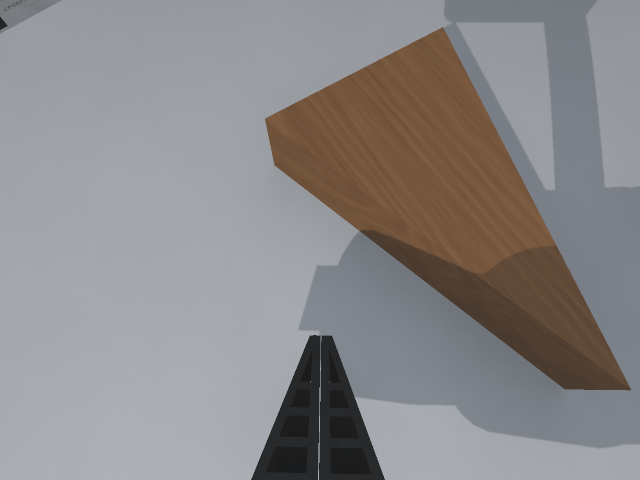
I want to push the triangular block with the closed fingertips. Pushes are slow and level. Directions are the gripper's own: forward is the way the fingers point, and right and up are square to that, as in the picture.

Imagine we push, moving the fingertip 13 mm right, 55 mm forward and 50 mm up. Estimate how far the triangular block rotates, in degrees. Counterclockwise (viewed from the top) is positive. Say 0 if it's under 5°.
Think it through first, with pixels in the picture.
The push goes from (320, 347) to (360, 134).
In the picture, it goes mostly up.
The center of mass is at (420, 179). Projected to the push's height, it's at (423, 174).
The push's line passes left of the center of mass.
Pushing up, left of the center of mass, turns it clockwise.
Answer: -27

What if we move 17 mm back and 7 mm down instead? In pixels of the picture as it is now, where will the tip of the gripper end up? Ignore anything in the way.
(319, 414)
